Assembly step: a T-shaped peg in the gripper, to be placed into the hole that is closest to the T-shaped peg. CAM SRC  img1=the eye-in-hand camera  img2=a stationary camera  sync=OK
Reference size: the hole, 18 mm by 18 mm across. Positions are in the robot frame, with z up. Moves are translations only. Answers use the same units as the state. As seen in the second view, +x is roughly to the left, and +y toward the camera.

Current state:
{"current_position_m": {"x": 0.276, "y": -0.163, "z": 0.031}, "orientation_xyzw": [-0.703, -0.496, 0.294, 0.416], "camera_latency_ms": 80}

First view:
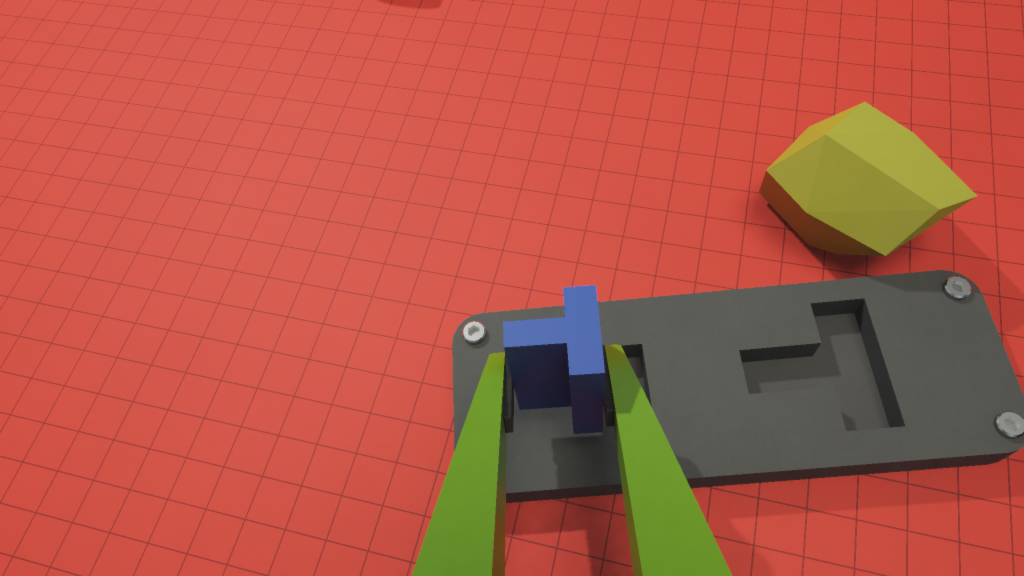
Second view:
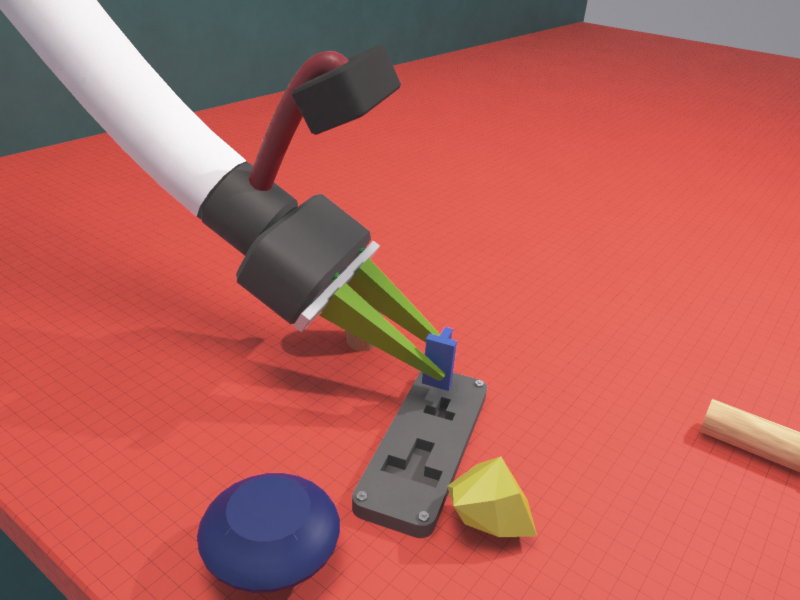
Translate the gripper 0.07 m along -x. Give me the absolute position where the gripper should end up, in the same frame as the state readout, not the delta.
{"x": 0.206, "y": -0.163, "z": 0.031}
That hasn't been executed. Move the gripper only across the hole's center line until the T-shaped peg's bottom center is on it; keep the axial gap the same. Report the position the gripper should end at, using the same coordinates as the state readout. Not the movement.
{"x": 0.274, "y": -0.151, "z": 0.031}
